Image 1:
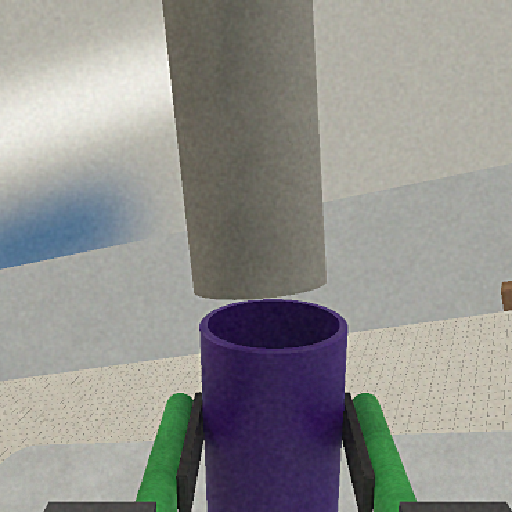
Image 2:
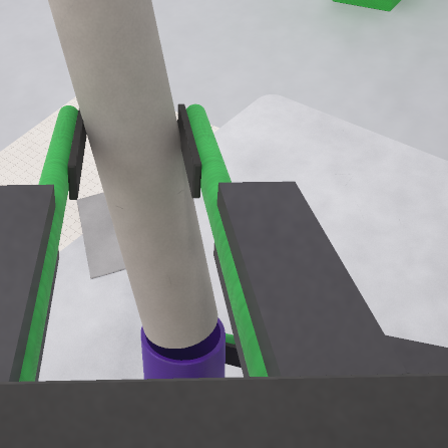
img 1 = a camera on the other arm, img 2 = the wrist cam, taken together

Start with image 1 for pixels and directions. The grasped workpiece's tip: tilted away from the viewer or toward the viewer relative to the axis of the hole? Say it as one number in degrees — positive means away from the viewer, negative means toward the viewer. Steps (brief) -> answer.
If it were straight, the grasped workpiece would be seen about 72° from end-on
It's seen about 80° from end-on
Its back end leans 80 - 72 = 8° away from the viewer, so its tip points toward the viewer
Answer: -8
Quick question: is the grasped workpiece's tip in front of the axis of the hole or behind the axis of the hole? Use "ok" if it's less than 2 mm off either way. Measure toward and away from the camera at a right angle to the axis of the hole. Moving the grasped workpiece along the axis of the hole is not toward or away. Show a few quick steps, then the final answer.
Image 1: tip at [260, 285], hole at [273, 322]
Image 2: tip at [180, 319], hole at [182, 331]
Let g be the gap along the axis, d the offset away from image 1's camera, and s the offset to the right in image 1
s ≈ -2.9 mm
In image 1 it looks 7.7 mm out along the axis: 0.93 g + 0.36 d = 7.7
In image 2 it looks -0.7 mm across the axis (right is positive): -0.91 d + 0.42 s = -0.7
Solving: g = 8.5 mm, d = -0.6 mm
Answer: ok
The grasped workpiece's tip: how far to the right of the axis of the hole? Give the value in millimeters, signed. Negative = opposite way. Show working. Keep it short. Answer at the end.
Tip at [260, 285], hole at [273, 322]
Gap along the axis ≈ 8.5 mm
Pushed straight in, it lands at [260, 323]
Its miss has a component of 13.4 px to the left
Scale that way ≈ 4.63 px/mm
Offset = 13.4 / 4.63 = 2.9 mm
Answer: -2.9
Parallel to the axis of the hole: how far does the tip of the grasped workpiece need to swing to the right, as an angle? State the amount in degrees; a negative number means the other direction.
-5
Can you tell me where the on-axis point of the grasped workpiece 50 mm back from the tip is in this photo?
[239, 21]
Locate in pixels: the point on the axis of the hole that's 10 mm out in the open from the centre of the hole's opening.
[273, 278]
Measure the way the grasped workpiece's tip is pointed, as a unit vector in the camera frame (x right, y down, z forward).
[0.08, 0.94, 0.34]
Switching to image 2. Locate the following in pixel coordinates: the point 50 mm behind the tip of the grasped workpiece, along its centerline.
[151, 206]
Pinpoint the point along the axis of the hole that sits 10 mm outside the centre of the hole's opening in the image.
[181, 310]
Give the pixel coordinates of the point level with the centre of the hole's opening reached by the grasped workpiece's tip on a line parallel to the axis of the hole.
[180, 336]
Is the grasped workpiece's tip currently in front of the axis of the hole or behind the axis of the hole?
in front
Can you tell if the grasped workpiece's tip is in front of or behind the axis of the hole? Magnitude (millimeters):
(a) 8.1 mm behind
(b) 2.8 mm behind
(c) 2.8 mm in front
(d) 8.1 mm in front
c
